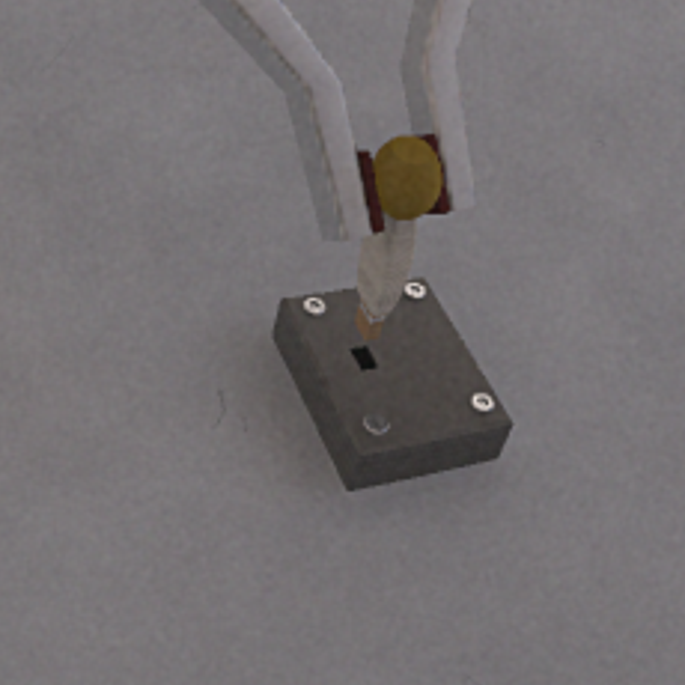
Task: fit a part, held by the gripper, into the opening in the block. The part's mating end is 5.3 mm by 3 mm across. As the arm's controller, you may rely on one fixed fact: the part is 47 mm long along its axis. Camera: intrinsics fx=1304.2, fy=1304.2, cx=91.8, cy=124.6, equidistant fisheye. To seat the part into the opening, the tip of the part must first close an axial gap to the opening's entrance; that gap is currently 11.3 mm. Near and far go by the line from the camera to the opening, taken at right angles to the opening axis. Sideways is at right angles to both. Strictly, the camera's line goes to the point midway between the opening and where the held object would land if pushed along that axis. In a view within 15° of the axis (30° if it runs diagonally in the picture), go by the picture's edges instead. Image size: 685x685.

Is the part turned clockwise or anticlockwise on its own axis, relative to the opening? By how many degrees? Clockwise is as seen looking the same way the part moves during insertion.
Can't tell exactly from this view: somewhere between 20° clockwise and 19° anticlockwise. I'd look again from closer, or from another side.
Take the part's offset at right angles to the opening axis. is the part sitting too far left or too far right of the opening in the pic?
too far left
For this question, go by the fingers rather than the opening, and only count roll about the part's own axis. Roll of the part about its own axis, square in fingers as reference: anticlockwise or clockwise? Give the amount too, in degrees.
Can't tell exactly from this view: probably between 11° clockwise and 28° anticlockwise. A closer look or another angle would help.
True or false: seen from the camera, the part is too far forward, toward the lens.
True
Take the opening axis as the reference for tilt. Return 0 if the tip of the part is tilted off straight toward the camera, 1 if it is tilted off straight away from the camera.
1
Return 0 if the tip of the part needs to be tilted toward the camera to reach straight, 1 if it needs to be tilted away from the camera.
0
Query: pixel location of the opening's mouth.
x=364, y=358
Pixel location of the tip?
x=366, y=331
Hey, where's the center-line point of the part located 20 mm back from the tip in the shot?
x=385, y=259
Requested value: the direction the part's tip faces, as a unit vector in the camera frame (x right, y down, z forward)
[-0.04, 0.79, 0.61]
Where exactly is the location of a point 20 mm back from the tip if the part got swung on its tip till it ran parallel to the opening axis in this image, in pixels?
x=388, y=257
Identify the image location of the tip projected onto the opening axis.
x=376, y=319
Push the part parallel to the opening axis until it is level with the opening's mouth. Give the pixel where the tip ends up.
x=354, y=369
